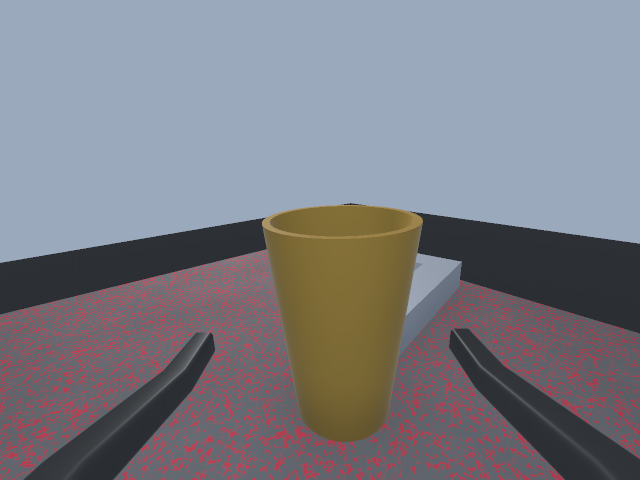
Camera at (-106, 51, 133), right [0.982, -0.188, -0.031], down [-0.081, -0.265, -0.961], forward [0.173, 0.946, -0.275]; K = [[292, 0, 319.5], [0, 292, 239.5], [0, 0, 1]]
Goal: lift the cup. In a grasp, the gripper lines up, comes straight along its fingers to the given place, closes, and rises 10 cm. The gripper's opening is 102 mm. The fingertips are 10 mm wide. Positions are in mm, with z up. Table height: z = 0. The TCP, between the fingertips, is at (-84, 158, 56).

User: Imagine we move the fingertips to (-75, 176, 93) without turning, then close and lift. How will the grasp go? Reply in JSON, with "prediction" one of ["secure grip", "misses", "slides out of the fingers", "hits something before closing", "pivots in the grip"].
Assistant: {"prediction": "secure grip"}

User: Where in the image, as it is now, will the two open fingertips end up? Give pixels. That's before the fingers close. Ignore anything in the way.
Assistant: (228, 248) and (450, 243)

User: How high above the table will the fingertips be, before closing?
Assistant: 93 mm

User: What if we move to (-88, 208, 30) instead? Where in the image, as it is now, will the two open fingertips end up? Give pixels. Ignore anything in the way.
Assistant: (224, 332) and (389, 329)

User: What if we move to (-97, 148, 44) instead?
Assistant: (180, 386) and (432, 384)

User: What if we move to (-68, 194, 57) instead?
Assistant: (251, 298) and (434, 295)
